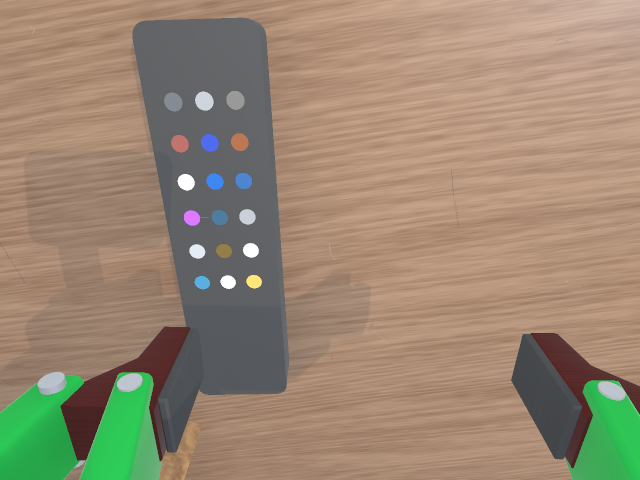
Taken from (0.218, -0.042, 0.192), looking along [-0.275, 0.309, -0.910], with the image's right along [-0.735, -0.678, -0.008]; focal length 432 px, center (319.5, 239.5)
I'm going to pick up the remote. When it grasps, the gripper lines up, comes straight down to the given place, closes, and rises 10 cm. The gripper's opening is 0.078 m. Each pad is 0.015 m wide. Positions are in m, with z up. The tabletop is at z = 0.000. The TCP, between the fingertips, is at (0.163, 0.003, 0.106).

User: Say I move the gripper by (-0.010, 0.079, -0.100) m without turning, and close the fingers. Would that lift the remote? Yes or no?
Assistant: Yes

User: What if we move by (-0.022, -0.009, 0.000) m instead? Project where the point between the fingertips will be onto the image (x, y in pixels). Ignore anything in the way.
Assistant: (443, 381)

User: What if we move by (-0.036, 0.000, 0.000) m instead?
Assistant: (451, 425)

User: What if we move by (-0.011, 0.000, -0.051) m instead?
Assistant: (370, 278)

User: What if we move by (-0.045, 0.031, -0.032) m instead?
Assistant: (379, 413)

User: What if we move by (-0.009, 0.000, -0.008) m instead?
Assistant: (380, 352)

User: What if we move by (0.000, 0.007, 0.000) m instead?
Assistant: (339, 370)

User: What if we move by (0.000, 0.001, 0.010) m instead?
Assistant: (358, 386)
